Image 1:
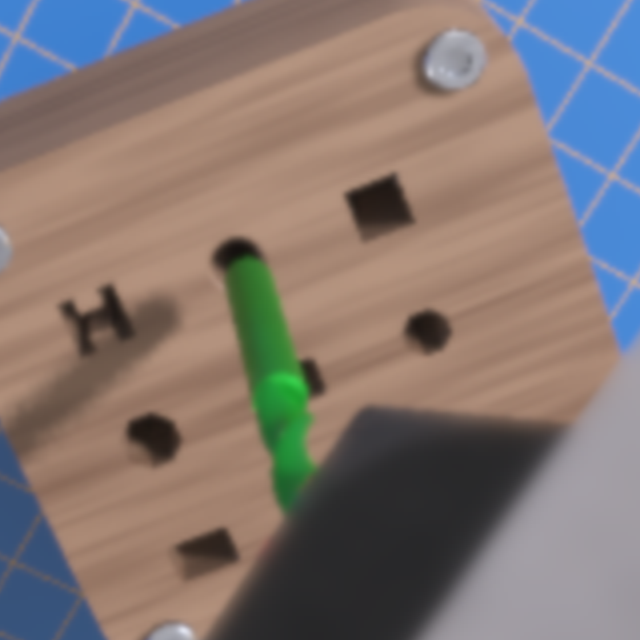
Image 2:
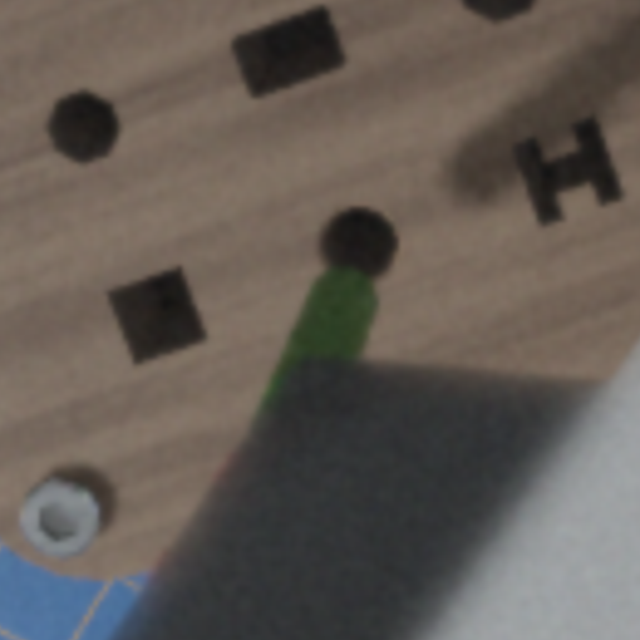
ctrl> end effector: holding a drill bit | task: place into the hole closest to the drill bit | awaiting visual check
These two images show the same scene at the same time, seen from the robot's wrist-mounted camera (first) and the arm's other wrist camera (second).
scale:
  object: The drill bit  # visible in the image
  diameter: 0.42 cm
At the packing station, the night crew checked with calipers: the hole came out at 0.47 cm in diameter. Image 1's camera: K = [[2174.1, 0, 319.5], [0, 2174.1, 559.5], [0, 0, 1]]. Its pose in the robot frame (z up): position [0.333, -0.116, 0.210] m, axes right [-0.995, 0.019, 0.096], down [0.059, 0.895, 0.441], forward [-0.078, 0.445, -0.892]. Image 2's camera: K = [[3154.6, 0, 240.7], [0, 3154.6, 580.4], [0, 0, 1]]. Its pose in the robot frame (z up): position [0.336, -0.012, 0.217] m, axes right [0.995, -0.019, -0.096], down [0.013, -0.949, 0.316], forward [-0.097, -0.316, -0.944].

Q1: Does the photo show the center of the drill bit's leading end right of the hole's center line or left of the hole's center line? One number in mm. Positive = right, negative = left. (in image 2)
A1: -0.4

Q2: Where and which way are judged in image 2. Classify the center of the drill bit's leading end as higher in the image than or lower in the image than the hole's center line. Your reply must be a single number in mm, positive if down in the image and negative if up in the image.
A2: 1.5

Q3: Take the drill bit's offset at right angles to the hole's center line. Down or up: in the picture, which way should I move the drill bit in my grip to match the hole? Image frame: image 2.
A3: up
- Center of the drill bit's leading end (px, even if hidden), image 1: [248, 280]
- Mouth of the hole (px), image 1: [237, 264]
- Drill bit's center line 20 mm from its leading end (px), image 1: [271, 367]
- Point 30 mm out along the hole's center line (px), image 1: [261, 390]
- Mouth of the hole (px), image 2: [360, 245]
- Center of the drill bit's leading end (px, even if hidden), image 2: [343, 300]
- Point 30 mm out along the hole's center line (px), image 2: [325, 367]
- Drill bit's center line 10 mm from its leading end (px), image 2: [327, 340]
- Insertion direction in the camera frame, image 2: [0.10, -0.32, 0.94]
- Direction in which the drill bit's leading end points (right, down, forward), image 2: [0.12, -0.31, 0.94]
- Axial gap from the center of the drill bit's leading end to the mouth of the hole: 8.6 mm
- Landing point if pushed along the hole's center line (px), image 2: [352, 268]
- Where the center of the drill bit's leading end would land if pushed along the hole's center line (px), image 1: [241, 248]

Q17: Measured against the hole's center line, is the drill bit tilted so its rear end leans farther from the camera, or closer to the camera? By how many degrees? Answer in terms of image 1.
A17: 1° farther
